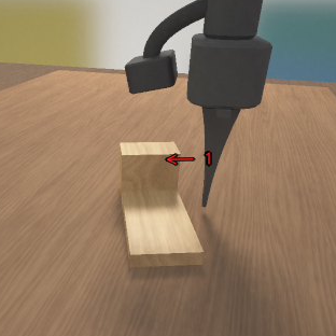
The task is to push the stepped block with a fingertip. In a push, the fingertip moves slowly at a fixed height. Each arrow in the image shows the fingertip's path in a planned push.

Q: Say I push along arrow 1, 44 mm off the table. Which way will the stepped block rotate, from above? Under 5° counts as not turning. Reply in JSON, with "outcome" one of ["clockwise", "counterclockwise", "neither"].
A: {"outcome": "counterclockwise"}
